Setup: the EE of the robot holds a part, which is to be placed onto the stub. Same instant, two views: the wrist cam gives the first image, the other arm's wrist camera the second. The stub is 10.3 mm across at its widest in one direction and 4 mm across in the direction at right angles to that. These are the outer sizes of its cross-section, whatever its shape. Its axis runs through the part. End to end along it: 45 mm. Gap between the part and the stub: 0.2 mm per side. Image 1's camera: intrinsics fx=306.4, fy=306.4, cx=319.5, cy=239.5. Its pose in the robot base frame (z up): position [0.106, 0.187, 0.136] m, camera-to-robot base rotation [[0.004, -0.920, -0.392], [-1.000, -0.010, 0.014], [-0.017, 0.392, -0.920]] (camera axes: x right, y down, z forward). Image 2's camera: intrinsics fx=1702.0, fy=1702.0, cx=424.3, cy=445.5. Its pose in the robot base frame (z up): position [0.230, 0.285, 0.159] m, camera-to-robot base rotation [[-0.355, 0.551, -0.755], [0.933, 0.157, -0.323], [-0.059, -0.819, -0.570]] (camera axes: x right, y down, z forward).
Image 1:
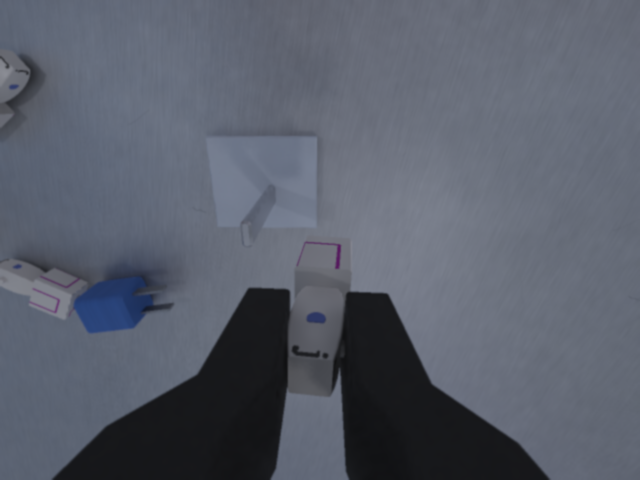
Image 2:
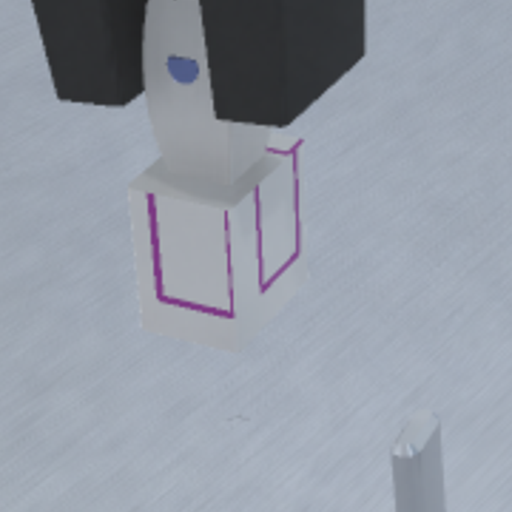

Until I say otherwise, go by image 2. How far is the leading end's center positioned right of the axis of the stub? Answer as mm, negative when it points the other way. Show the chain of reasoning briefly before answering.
Leading end at [226, 304], stub at [414, 427]
Gap along the axis ≈ 10.2 mm
Pushed straight on, it lands at [236, 369]
Its miss has a component of 170.8 px left
Scale that way ≈ 7.65 px/mm
Offset = 170.8 / 7.65 = 22.3 mm
Answer: -22.3
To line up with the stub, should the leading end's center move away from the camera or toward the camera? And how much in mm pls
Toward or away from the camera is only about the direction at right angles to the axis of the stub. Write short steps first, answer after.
Image 2: leading end at [226, 304], stub at [414, 427]
Image 1: leading end at [327, 265], stub at [246, 235]
Let g be the gap along the axis, d the offset away from image 2's camera, and s the offset to the right in image 2
s ≈ -22.3 mm
In image 2 it looks 18.0 mm out along the axis: 0.83 g + 0.56 d + 0.04 s = 18.0
In image 1 it looks 27.0 mm across the axis (right is positive): 0.88 d - 0.48 s = 27.0
Solving: g = 10.3 mm, d = 18.5 mm
Answer: 18.5 mm toward
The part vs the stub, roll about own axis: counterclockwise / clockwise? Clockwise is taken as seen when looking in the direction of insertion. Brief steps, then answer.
Across its leading end, its midline runs from [178, 292] to [276, 316]
Matched to the stub, that would run from [177, 293] to [277, 315]
So it's rolled about 2° clockwise
Answer: Clockwise
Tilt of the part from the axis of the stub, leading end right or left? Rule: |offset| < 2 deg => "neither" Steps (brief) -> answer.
Leading end at [226, 304]
20 mm back along its center line: [218, 166]
If it were straight, that would be at [206, 165]
The difference has a component of 11.1 px right
At about 8.05 px/mm, that's 11.1 / 8.05 = 1.4 mm
Its back end leans asin(1.4 / 20) = 4° that way, so its leading end points left
Answer: Left
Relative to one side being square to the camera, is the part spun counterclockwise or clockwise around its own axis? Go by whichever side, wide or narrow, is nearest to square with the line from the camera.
Clockwise
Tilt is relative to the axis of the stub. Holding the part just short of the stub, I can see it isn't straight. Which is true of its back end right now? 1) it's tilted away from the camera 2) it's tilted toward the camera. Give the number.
2
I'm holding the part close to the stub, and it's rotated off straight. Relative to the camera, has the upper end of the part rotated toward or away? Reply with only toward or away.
toward
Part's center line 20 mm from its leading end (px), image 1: [321, 301]
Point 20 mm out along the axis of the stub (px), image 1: [229, 261]
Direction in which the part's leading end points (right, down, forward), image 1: [0.09, -0.39, 0.92]
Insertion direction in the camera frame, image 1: [0.02, -0.39, 0.92]
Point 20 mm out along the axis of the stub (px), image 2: [404, 289]
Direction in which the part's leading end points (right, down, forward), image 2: [-0.01, 0.81, 0.59]
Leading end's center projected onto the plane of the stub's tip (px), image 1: [327, 252]
